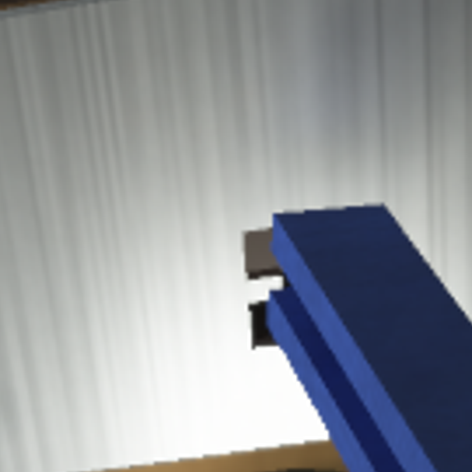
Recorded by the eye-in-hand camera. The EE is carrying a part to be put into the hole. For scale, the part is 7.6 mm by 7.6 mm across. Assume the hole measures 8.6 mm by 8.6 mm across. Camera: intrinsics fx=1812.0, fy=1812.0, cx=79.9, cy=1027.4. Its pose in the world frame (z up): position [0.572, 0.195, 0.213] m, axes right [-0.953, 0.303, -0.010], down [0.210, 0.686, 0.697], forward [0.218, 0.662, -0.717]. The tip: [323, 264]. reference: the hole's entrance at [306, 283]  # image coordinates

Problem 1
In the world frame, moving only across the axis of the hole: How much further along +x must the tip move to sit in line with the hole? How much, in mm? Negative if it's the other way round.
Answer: +1
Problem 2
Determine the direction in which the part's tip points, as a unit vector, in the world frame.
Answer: [0.17, -0.08, -0.98]
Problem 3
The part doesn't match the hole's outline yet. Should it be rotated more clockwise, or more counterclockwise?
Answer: It should be rotated more counterclockwise.
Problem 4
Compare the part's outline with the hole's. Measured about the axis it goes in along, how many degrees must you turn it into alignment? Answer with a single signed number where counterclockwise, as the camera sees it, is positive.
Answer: +8.0 degrees
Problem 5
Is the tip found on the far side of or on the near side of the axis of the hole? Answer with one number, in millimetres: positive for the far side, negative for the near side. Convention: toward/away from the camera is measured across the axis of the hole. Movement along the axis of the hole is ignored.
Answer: -4
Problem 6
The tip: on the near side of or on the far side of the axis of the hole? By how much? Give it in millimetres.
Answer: Near side, 4 mm
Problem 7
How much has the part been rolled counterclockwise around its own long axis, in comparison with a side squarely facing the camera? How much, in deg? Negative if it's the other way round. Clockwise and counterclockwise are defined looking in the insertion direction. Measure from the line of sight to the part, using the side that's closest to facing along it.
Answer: -35.4
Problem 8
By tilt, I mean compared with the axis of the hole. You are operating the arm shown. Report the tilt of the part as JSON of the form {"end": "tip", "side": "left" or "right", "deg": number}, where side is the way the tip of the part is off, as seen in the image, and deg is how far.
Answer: {"end": "tip", "side": "left", "deg": 9.9}
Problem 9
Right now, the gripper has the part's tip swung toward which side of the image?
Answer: Left
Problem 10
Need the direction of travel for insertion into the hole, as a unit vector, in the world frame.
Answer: [0.00, 0.00, -1.00]
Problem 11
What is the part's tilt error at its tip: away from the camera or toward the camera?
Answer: The tip is off by 4.8° toward the camera.
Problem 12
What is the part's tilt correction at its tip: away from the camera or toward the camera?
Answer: The tip needs 4.8° away from the camera.
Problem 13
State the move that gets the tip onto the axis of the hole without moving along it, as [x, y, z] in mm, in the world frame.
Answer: [1.5, 3.7, 0.0]
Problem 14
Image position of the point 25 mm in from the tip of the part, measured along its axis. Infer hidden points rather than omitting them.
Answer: [438, 442]
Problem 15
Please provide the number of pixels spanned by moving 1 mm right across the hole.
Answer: 14.2
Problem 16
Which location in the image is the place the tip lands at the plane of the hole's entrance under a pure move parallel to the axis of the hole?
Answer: [315, 226]
